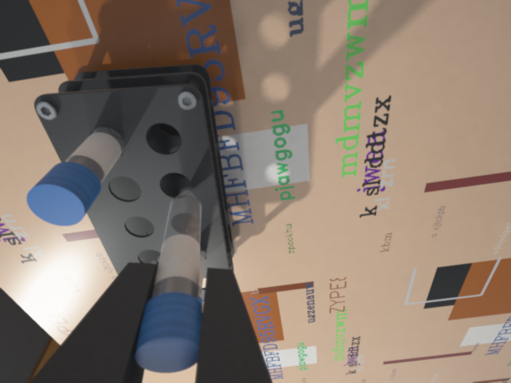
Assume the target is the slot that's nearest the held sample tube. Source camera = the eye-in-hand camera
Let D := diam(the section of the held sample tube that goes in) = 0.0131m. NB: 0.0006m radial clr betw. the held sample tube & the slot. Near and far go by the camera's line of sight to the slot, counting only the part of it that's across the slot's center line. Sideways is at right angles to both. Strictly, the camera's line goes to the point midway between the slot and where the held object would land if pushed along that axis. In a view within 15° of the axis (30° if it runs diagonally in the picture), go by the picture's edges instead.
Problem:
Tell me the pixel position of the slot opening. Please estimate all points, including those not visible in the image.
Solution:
(175, 185)
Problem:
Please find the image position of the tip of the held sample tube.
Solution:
(187, 192)
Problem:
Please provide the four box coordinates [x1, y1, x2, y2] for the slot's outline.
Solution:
[159, 172, 191, 198]
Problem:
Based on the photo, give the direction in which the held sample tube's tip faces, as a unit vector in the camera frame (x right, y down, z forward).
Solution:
[-0.13, -0.53, 0.84]
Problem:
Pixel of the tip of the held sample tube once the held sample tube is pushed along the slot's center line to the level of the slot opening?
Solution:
(188, 190)
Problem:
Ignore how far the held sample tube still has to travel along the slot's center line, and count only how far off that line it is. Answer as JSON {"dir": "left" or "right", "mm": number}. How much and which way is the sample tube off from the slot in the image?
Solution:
{"dir": "right", "mm": 5.9}
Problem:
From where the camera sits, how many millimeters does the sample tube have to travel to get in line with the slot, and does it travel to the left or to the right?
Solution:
5.9 mm, to the left
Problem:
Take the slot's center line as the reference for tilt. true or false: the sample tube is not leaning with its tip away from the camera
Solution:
false
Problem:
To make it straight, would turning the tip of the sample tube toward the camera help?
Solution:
Yes
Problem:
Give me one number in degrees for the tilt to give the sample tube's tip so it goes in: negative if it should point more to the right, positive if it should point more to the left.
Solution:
-4°
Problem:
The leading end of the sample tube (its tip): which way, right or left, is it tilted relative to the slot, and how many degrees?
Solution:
Left, 4°
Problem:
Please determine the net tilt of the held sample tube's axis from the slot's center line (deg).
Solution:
6°
